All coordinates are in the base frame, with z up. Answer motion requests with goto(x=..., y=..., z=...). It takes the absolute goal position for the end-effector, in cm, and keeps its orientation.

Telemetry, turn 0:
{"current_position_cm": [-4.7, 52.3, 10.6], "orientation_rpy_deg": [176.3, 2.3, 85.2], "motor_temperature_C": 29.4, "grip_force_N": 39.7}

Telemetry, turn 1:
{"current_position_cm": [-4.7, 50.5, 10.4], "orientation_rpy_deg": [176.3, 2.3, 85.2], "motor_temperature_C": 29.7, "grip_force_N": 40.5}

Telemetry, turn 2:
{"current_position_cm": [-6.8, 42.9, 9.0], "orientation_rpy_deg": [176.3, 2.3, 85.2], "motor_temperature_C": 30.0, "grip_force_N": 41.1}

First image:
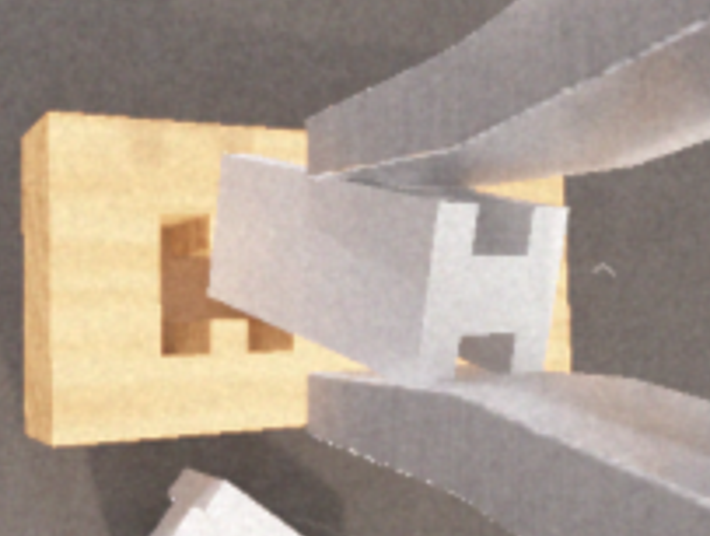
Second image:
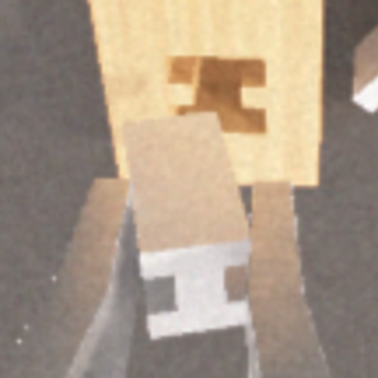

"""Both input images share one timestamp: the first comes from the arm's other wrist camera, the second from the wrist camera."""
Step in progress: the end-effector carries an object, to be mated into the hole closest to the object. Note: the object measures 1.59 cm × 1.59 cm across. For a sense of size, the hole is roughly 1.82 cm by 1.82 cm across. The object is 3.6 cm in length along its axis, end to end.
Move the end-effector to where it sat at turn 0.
goto(x=-4.7, y=52.3, z=10.6)
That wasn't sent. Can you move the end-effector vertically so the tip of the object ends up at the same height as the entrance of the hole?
goto(x=-6.8, y=42.9, z=7.4)
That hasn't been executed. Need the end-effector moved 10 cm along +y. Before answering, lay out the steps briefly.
Now at [-6.8, 42.9, 9.0]
Move by [0.0, 10.0, 0.0]
x: -6.8 + 0.0 = -6.8
y: 42.9 + 10.0 = 52.9
z: 9.0 + 0.0 = 9.0
So: goto(x=-6.8, y=52.9, z=9.0)
